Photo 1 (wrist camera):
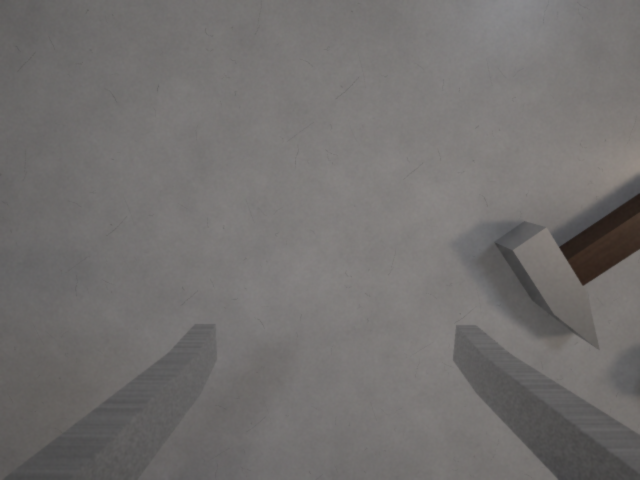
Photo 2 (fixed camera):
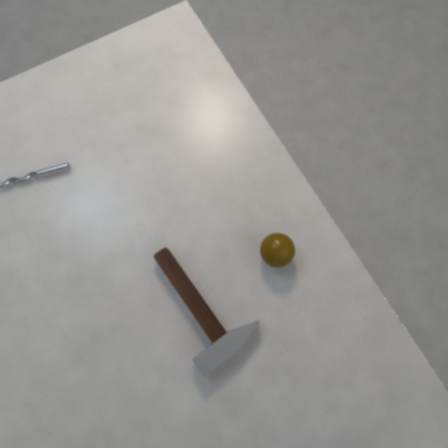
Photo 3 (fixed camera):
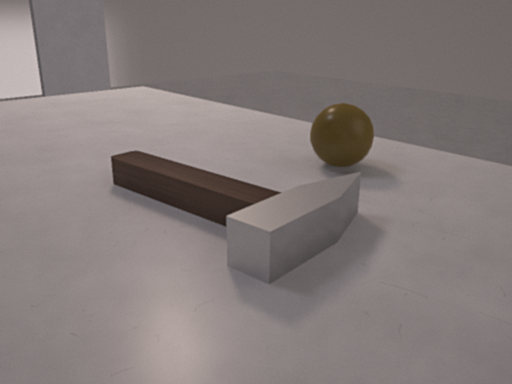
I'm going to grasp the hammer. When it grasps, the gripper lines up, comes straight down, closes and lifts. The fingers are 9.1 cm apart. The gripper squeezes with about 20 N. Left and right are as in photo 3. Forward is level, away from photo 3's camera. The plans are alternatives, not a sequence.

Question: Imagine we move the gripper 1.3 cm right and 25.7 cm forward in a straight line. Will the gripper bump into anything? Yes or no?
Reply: No

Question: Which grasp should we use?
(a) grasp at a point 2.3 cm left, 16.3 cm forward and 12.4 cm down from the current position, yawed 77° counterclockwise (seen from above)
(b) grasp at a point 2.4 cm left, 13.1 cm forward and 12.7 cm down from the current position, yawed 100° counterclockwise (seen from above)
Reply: (a)

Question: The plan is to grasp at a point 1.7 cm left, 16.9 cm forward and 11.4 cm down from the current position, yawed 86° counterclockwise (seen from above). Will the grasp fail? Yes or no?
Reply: No

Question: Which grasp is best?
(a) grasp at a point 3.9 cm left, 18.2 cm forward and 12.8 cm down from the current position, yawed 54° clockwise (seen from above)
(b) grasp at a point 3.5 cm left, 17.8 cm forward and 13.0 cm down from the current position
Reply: (a)

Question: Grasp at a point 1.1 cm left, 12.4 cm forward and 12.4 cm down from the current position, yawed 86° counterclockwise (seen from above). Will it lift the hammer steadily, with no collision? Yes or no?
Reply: No

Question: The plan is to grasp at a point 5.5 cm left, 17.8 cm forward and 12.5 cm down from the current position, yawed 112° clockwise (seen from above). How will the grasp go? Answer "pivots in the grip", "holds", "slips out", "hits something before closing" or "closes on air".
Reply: hits something before closing

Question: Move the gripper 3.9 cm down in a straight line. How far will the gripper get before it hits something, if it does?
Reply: All the way

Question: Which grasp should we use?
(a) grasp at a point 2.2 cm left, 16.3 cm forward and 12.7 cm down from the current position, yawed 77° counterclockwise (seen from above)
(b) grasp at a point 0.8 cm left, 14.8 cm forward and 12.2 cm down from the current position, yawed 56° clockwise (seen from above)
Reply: (a)

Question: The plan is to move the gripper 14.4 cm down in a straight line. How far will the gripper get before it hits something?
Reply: About 13.6 cm

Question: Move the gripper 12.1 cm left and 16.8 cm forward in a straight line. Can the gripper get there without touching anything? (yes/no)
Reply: yes

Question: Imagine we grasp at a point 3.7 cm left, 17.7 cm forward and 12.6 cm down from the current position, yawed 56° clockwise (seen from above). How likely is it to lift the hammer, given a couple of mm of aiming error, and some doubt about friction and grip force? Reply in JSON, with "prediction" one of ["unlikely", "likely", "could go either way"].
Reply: {"prediction": "likely"}
